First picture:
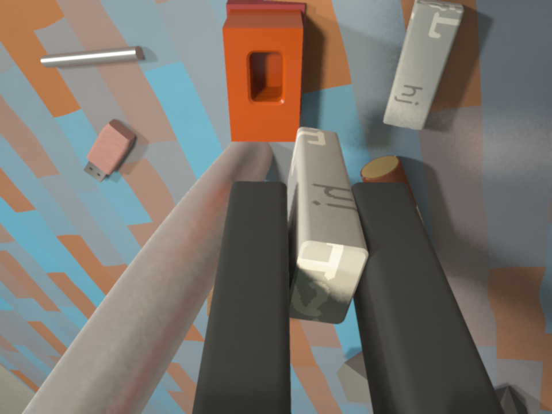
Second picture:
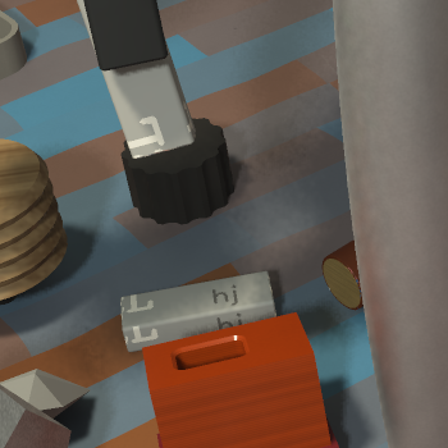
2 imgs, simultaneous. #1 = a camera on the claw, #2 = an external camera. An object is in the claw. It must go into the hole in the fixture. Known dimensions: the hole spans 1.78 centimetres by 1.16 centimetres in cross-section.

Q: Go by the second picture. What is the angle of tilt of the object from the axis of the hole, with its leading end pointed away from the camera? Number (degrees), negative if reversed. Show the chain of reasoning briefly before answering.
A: If it were straight, the object would be seen about 73° from end-on
It's seen about 72° from end-on
Its back end leans 73 - 72 = 1° toward the camera, so its leading end points away from the camera
=> 1
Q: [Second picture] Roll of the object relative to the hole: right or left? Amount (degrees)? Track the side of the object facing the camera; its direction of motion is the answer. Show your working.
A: Across its leading end, its midline runs from x=135, y=153 to x=193, y=137
Matched to the hole, that would run from x=135, y=154 to x=193, y=135
So it's rolled about 9° left
=> 9° left
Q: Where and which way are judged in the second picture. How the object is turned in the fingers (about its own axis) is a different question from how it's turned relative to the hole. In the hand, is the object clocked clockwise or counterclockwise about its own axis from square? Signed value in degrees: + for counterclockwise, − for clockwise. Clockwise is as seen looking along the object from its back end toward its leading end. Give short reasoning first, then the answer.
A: Across its leading end, its midline runs from x=135, y=153 to x=193, y=137
Square in the fingers, that would run from x=135, y=154 to x=193, y=135
So it's rolled about 9° clockwise
=> -9
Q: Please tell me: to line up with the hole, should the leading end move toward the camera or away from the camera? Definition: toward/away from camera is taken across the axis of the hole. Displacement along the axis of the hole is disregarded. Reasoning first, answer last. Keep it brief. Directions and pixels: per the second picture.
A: The second picture: leading end at x=164, y=145, hole at x=209, y=352
The first picture: leading end at x=311, y=159, hole at x=266, y=79
Let g be the gap along the axis, d the offset away from the second picture's camera, and s the offset to the right in the second picture
s ≈ 0.2 mm
In the second picture it looks 52.7 mm out along the axis: 0.91 g + 0.42 d = 52.7
In the first picture it looks 12.9 mm across the axis (right is positive): 1.0 d + 0.08 s = 12.9
Solving: g = 52.0 mm, d = 12.9 mm
=> Toward
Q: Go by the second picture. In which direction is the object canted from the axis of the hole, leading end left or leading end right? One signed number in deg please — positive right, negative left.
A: 6
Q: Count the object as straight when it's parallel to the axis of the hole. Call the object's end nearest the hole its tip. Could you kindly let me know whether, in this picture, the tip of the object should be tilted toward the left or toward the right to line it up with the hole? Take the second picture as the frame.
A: The tip should be tilted toward the left.
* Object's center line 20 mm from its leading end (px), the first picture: x=316, y=201
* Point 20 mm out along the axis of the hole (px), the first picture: x=264, y=102
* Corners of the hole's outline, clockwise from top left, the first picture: x=248, y=53, x=283, y=53, x=282, y=103, x=250, y=103
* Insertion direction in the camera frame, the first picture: [0.01, -0.63, 0.78]
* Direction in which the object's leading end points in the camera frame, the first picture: [0.04, -0.54, 0.84]
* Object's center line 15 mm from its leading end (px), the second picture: x=145, y=89
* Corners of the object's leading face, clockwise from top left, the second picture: x=137, y=147, x=194, y=131, x=193, y=143, x=134, y=159
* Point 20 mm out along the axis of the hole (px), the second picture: x=194, y=281
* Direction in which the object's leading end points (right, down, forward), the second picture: [0.26, 0.86, 0.44]
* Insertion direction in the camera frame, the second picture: [0.16, 0.90, 0.41]
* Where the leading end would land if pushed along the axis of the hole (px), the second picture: x=206, y=331
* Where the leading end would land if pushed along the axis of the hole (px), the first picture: x=303, y=80
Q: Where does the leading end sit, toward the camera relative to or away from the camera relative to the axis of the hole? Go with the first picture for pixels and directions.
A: Away
